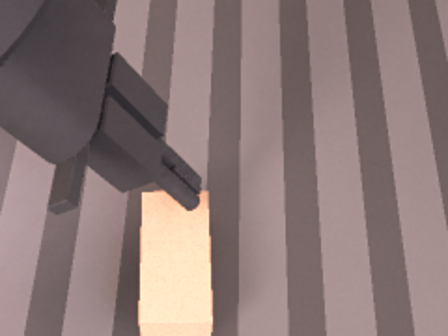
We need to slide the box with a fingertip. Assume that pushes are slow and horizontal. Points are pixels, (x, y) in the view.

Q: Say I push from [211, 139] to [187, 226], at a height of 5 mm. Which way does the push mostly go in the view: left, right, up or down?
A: down

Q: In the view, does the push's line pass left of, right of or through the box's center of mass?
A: Through it

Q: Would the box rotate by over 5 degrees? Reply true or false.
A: false
